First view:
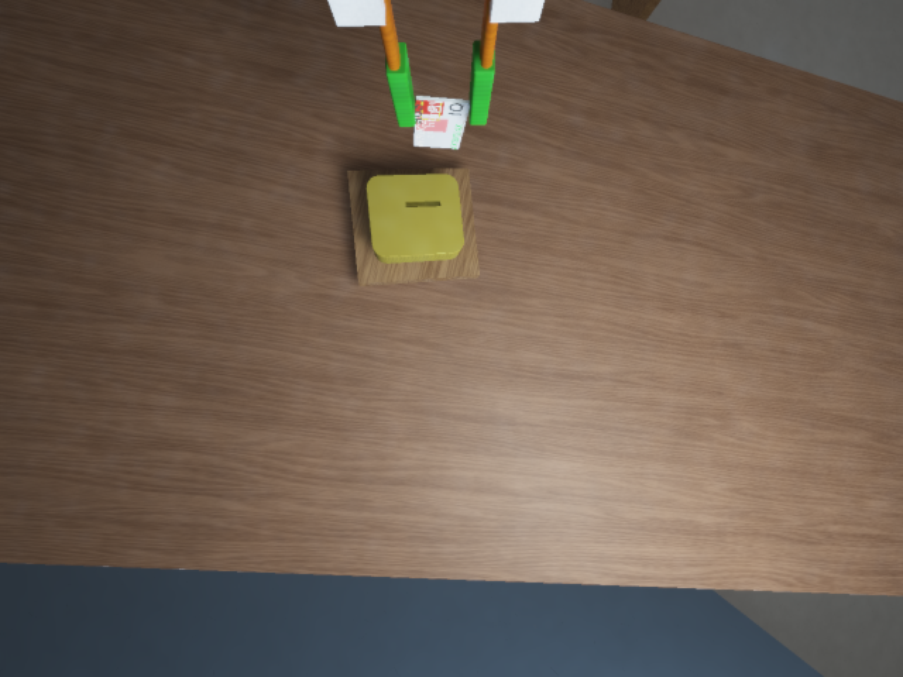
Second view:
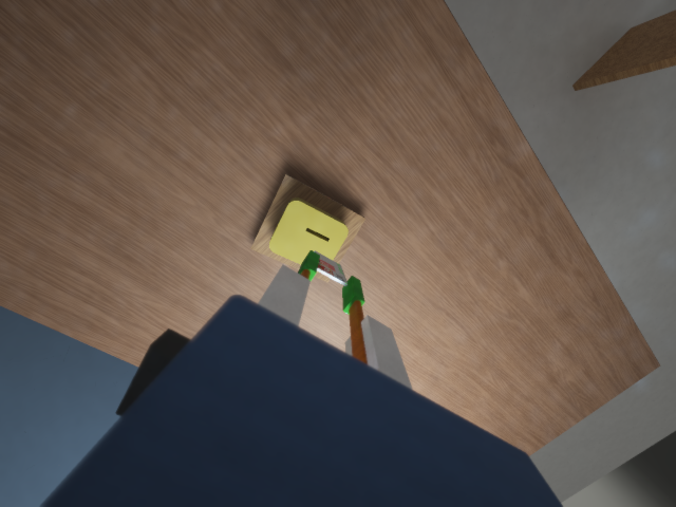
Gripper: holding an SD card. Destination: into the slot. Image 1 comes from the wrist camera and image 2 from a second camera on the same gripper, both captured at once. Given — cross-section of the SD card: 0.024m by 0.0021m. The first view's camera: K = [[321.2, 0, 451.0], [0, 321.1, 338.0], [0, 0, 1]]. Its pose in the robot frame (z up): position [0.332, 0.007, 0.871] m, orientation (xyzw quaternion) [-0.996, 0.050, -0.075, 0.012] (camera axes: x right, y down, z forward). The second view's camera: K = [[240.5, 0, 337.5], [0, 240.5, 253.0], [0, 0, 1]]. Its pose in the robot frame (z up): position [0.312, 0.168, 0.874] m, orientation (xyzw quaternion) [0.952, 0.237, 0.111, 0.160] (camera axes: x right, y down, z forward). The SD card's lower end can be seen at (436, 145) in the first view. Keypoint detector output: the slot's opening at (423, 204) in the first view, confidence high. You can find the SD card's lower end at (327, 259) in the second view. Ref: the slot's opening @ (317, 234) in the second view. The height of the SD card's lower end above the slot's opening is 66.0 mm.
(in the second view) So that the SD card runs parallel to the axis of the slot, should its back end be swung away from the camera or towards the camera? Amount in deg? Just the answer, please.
0.2° away

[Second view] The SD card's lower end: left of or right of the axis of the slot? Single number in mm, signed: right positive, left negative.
3.6

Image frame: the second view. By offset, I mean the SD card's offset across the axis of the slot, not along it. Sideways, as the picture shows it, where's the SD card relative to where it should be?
Too far right

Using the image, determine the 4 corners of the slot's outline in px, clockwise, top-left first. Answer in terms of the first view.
(405, 202), (440, 200), (440, 206), (405, 207)

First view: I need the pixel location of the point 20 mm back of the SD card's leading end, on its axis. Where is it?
(440, 119)

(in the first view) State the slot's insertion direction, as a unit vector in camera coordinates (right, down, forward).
[-0.15, 0.03, 0.99]

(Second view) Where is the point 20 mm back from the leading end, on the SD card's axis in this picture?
(330, 269)

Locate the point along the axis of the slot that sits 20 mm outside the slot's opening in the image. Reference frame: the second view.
(319, 240)

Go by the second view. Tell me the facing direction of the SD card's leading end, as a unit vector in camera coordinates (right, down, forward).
[-0.14, -0.35, 0.93]

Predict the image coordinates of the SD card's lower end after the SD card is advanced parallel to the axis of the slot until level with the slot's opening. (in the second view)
(321, 234)

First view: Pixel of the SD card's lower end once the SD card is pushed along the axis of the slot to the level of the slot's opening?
(427, 201)

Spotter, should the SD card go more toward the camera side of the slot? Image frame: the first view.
Yes
